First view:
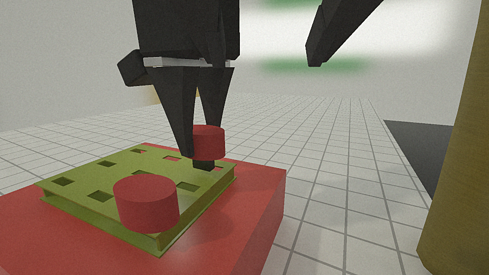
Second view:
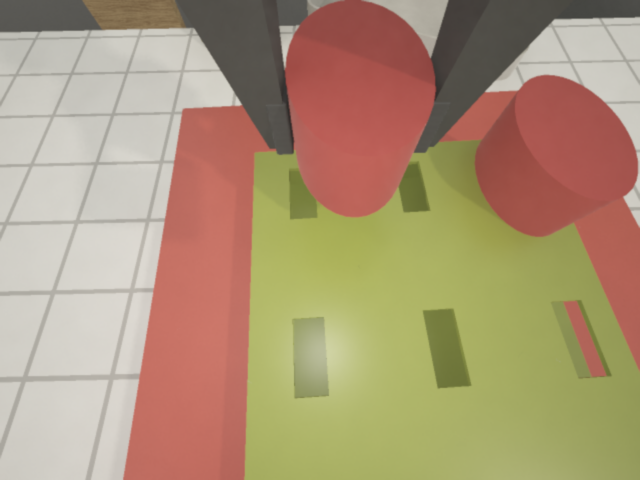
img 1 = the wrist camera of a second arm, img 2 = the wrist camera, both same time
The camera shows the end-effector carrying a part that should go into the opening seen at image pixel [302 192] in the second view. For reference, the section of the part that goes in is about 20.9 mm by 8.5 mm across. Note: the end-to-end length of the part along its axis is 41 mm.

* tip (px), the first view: (203, 168)
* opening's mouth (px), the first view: (212, 167)
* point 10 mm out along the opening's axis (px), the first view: (212, 159)
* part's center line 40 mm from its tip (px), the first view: (201, 130)
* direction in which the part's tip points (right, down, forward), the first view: [0.00, 0.95, 0.32]
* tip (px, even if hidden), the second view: (345, 178)
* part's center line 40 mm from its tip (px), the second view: (358, 70)
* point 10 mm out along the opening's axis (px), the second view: (300, 176)
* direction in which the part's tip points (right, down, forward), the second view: [0.01, 0.36, 0.93]
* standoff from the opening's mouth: 6.6 mm
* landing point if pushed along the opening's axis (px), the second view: (343, 189)
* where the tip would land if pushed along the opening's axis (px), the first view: (204, 173)
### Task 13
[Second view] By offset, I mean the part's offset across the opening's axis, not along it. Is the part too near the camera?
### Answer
No
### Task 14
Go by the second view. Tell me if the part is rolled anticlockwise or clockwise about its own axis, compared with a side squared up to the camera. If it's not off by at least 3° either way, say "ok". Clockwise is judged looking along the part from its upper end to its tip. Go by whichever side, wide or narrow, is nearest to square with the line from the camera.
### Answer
anticlockwise
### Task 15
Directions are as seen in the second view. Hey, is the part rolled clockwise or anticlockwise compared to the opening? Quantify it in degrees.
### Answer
clockwise, 1°
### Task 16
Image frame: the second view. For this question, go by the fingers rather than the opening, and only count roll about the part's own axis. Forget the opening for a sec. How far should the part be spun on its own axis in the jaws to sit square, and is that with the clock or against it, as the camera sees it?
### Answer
2 degrees with the clock
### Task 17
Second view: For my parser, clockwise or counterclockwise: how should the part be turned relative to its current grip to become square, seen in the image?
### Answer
clockwise
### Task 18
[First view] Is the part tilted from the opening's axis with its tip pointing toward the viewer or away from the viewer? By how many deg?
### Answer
0°
